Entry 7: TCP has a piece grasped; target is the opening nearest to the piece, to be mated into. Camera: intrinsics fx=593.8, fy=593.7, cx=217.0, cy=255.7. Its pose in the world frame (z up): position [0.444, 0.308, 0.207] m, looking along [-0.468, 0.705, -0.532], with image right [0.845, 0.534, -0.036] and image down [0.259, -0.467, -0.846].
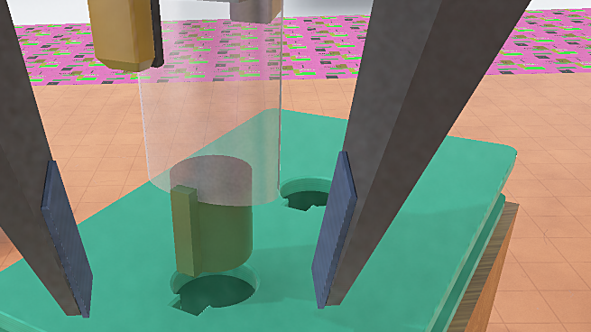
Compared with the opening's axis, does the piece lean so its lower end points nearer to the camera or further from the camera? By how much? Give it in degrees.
0°
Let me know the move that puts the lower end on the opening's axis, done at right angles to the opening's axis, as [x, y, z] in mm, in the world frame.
[0.1, -0.4, 0.0]
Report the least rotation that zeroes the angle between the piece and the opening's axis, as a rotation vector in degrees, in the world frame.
[0, 0, 0]
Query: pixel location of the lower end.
[214, 252]
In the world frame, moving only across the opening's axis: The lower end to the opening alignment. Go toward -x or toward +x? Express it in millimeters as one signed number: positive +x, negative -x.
0.1
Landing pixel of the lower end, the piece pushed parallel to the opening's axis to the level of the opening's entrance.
[215, 279]
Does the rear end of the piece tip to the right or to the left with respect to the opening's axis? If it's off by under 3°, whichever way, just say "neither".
neither
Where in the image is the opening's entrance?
[215, 280]
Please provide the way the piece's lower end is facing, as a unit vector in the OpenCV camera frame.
[0.03, 0.85, 0.53]
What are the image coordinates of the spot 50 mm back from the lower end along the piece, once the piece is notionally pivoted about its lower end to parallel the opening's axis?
[204, 41]
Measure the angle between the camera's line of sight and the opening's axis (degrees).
56°
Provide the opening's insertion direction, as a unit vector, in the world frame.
[0.00, 0.00, -1.00]
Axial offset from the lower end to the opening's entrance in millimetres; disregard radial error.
8.1 mm
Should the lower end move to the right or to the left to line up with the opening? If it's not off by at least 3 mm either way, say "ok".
ok
